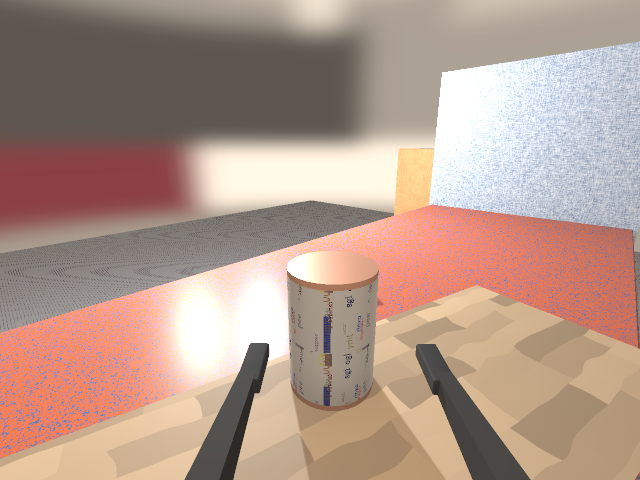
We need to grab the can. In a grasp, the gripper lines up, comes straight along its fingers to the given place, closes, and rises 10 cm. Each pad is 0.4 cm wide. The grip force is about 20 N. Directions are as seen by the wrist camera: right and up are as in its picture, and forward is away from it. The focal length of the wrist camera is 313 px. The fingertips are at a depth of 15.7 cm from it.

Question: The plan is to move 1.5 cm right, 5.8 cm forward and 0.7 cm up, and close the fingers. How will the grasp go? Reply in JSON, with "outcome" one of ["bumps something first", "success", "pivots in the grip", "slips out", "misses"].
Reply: {"outcome": "misses"}

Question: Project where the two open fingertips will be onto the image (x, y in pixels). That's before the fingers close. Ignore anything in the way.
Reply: (304, 309) and (411, 309)

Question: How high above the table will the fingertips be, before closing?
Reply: 9.5 cm

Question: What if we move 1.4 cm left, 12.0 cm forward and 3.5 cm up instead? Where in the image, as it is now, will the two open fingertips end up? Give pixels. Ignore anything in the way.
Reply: (275, 262) and (358, 262)

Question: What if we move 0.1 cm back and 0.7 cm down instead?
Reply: (269, 364) and (416, 365)
